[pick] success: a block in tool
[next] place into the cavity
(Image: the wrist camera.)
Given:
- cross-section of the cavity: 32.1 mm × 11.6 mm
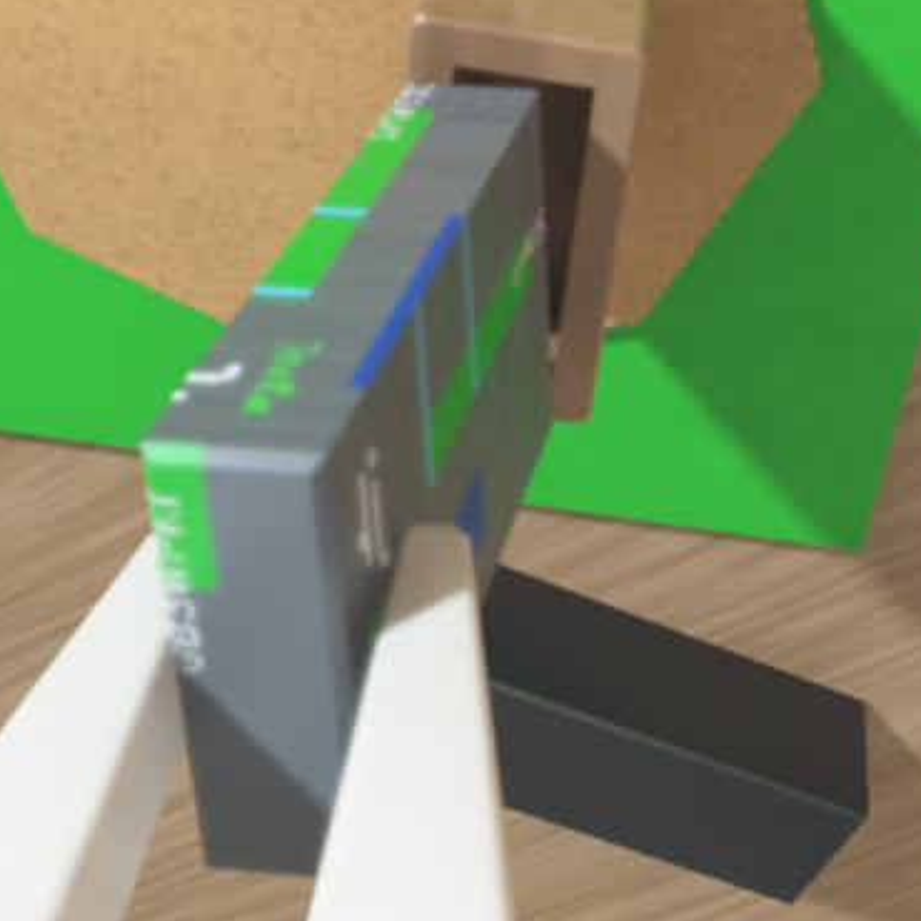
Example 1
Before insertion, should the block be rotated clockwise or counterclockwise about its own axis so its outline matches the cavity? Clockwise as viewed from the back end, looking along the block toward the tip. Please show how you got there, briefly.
Across its tip, its midline runs from (433, 253) to (538, 259)
Matched to the cavity, that would run from (433, 244) to (538, 267)
So it's rolled about 10° counterclockwise
=> clockwise

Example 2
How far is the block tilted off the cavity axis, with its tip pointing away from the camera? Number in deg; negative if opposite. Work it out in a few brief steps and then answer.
Tip at (486, 256)
50 mm back along its center line: (303, 597)
If it were straight, that would be at (389, 698)
The difference has a component of 73.1 px toward the camera
At about 10.84 px/mm, that's 73.1 / 10.84 = 6.7 mm
Its back end leans asin(6.7 / 50) = 8° that way, so its tip points away from the camera
=> 8

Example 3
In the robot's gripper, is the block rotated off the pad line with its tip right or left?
right

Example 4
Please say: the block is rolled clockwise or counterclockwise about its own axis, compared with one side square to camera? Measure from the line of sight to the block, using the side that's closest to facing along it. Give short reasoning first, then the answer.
Across its tip, its midline runs from (433, 253) to (538, 259)
Square to the camera, that would run from (437, 230) to (533, 281)
So it's rolled about 28° counterclockwise
=> counterclockwise

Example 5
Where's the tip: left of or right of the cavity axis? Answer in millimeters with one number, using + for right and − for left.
-1.2

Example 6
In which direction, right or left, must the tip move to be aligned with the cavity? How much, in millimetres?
right, 1.2 mm

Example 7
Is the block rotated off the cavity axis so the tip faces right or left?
right

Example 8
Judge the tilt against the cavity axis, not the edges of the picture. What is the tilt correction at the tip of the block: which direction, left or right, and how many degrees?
Left, 7°
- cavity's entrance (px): (505, 236)
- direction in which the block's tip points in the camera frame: [0.11, -0.45, 0.88]
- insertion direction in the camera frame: [0.02, -0.60, 0.80]
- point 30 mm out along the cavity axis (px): (457, 465)
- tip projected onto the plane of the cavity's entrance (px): (490, 236)
